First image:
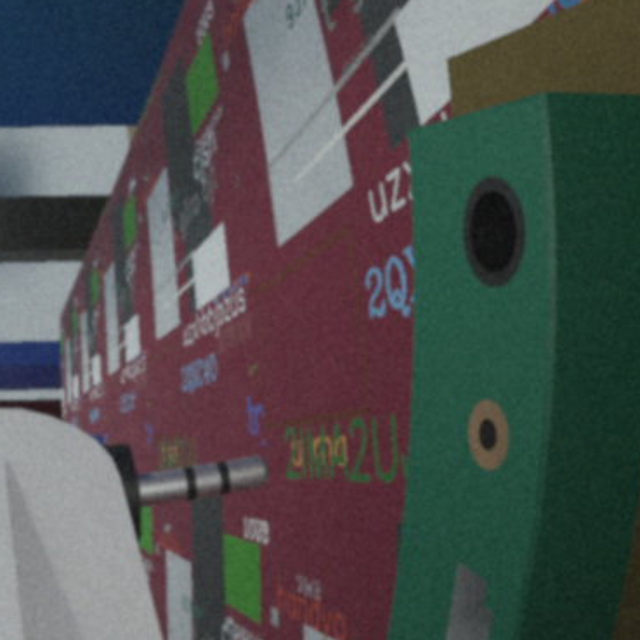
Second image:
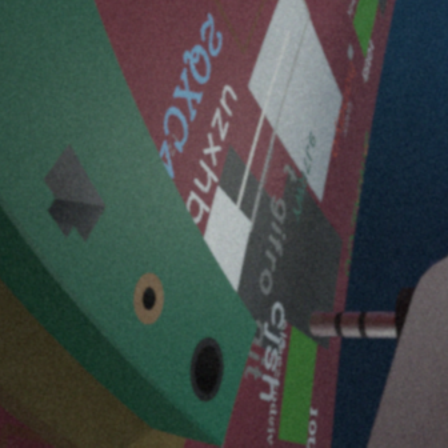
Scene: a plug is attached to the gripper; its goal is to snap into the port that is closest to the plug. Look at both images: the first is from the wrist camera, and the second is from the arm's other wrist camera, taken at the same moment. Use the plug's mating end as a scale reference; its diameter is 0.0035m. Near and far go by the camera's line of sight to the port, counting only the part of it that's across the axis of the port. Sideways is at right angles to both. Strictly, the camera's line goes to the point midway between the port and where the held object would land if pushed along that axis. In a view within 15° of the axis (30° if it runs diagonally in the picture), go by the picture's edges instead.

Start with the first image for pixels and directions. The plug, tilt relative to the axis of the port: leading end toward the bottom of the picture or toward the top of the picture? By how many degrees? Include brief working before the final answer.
Leading end at (264, 470)
10 mm back along its center line: (171, 486)
If it were straight, that would be at (171, 479)
The difference has a component of 7.1 px toward the bottom of the picture
At about 9.5 px/mm, that's 7.1 / 9.5 = 0.7 mm
Its tail end leans asin(0.7 / 10) = 4° that way, so its leading end points toward the top of the picture
So: 4° up
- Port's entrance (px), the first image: (488, 434)
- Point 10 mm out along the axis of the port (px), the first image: (417, 448)
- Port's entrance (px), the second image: (148, 298)
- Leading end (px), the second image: (311, 323)
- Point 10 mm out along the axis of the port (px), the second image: (200, 308)
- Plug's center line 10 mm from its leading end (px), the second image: (377, 324)
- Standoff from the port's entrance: 28.7 mm
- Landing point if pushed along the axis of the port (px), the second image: (148, 298)
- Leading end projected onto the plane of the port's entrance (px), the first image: (488, 435)
